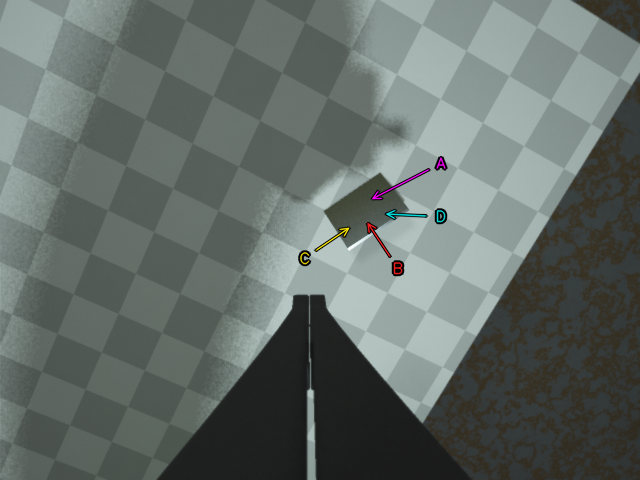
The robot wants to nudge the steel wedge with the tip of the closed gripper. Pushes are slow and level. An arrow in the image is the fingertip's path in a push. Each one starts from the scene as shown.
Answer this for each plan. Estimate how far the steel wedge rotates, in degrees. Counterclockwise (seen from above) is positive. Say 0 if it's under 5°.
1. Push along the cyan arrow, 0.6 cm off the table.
10
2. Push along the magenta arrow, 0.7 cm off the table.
11
